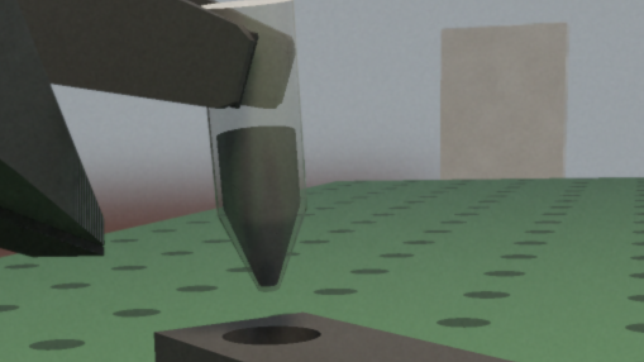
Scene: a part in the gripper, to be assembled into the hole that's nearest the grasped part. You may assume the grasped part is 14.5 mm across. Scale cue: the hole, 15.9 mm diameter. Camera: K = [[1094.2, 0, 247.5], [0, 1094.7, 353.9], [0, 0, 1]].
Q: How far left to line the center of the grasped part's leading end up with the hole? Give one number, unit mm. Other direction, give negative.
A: -0.2
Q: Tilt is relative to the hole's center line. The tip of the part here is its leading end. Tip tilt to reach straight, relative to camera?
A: 9° toward the camera.
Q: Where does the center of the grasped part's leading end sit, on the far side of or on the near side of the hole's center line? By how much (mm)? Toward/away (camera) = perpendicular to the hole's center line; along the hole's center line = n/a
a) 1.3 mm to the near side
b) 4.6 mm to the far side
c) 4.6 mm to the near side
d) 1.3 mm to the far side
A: b
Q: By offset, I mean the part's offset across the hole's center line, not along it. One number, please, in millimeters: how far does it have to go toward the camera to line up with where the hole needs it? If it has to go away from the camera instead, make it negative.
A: +4.6 mm
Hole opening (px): (271, 335)
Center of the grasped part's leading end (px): (268, 288)
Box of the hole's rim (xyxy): [222, 326, 321, 344]
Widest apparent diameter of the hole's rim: 99 px
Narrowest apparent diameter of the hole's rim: 19 px
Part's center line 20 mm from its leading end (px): (258, 166)
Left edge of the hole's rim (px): (222, 336)
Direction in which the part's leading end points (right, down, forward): [0.09, 0.93, 0.36]
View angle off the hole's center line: 79°
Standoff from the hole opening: 6.8 mm
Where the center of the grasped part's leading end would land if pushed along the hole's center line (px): (269, 329)
